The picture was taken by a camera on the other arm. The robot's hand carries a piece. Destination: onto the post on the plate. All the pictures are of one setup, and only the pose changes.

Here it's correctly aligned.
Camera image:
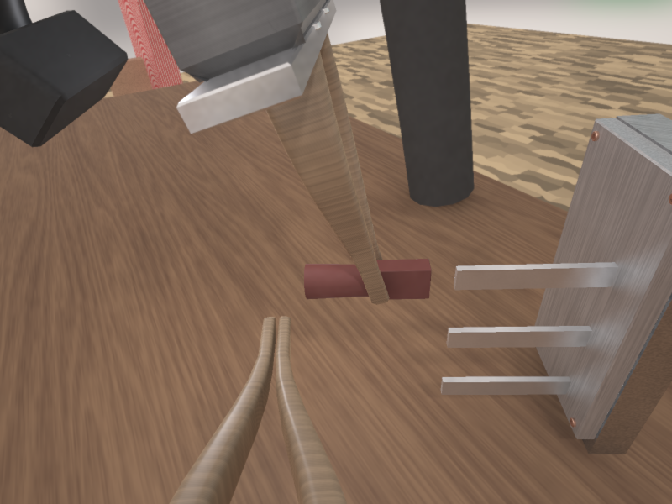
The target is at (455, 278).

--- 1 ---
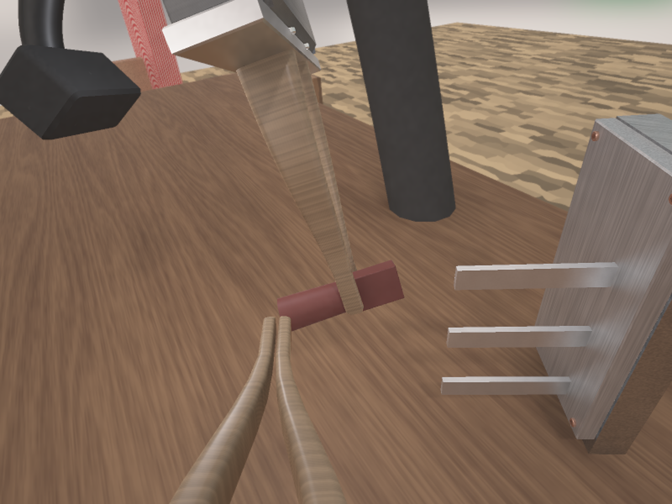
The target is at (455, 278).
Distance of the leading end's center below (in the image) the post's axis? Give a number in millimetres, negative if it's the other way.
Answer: -0.4
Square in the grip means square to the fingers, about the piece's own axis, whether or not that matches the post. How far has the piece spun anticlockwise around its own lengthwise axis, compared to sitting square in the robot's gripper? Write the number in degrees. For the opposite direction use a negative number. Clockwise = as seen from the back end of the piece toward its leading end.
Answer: -1
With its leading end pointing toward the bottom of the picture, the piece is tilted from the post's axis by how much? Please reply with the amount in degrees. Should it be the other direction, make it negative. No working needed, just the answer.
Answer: -17
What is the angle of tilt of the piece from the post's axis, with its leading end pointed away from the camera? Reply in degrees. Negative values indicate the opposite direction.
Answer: 2
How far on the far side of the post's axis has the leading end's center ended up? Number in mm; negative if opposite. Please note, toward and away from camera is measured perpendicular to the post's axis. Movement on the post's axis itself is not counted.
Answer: 2.5
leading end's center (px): (398, 278)
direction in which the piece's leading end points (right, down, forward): [0.95, -0.31, -0.02]
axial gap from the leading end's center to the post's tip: 23.5 mm

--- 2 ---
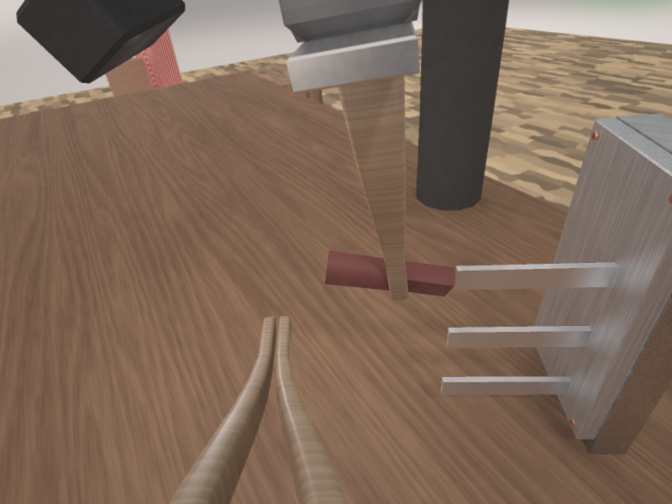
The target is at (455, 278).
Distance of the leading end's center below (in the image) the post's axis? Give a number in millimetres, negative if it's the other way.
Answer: 1.8
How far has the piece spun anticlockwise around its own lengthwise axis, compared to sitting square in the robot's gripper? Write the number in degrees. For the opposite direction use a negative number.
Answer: -32
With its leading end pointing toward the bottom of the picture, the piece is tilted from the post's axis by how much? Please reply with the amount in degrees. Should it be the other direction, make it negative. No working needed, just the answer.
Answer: 9
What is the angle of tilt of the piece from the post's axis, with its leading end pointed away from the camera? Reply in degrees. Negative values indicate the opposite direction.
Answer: 3
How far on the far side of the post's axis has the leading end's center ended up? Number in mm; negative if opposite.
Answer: 1.3
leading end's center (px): (449, 282)
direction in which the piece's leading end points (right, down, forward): [0.99, 0.13, -0.03]
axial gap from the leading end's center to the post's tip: 2.2 mm

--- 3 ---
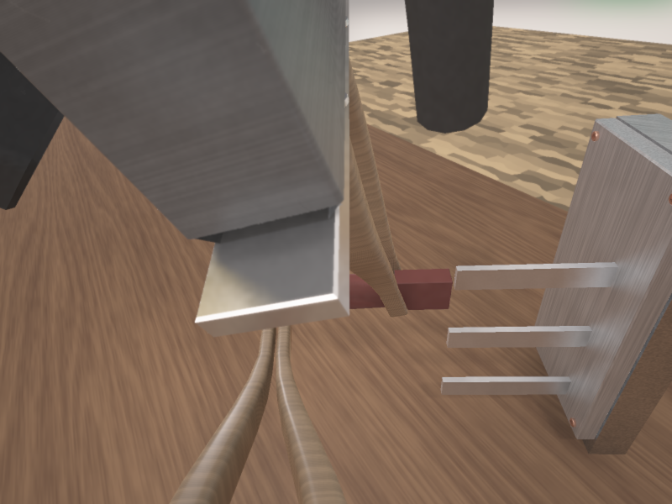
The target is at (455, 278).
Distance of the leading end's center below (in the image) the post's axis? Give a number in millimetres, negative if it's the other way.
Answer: 4.4
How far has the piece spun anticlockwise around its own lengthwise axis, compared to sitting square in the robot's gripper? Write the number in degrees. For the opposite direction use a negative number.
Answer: 13
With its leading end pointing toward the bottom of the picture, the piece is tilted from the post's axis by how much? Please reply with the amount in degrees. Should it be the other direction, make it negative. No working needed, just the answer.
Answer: 0
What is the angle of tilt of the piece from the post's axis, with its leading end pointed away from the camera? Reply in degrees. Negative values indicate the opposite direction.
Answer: 0
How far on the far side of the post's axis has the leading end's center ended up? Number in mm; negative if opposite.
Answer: -5.1
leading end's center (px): (449, 289)
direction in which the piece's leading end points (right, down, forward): [1.00, -0.03, -0.07]
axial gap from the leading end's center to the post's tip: 3.8 mm

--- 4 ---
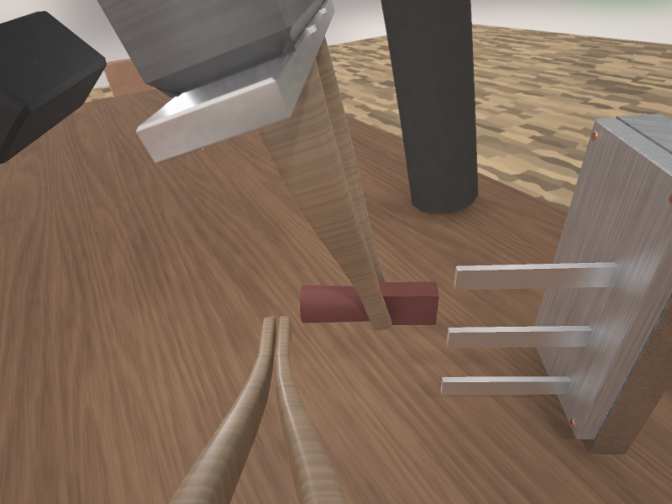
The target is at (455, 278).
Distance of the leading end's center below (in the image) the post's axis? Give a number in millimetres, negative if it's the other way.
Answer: 9.9
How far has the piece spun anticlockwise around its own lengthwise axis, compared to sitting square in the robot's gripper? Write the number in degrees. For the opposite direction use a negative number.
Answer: 0
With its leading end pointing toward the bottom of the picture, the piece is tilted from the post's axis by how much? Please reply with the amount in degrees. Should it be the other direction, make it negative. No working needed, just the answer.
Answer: 1
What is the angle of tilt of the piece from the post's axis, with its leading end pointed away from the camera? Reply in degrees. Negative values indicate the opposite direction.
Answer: 0
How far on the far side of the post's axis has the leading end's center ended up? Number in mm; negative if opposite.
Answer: -13.0
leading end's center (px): (435, 303)
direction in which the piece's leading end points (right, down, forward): [1.00, -0.01, -0.08]
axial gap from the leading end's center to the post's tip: 10.5 mm
